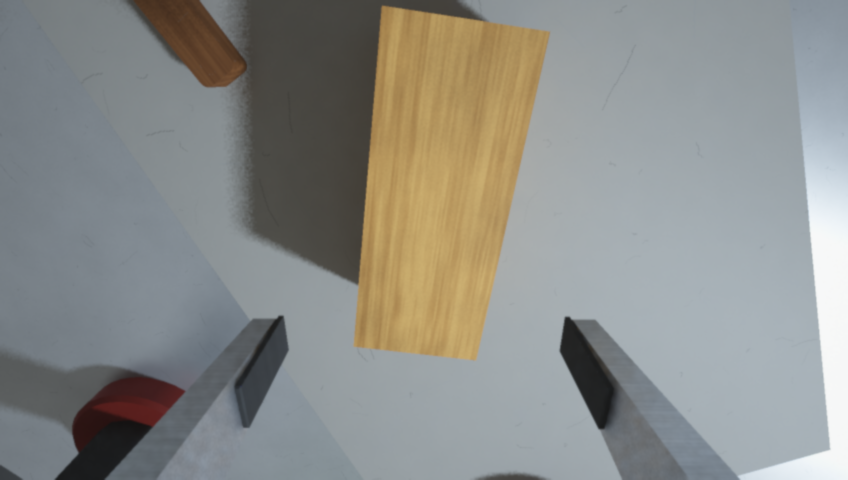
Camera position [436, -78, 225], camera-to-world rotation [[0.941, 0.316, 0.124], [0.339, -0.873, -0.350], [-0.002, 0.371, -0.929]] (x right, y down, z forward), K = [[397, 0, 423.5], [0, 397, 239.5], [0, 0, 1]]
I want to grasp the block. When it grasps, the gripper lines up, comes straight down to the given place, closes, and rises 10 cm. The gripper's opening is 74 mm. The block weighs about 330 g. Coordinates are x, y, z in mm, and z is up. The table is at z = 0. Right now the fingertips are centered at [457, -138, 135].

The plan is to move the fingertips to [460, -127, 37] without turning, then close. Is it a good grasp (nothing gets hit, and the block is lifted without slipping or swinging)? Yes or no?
Yes

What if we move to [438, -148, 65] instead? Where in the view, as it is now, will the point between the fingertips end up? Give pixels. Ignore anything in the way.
[374, 243]

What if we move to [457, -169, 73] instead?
[400, 307]
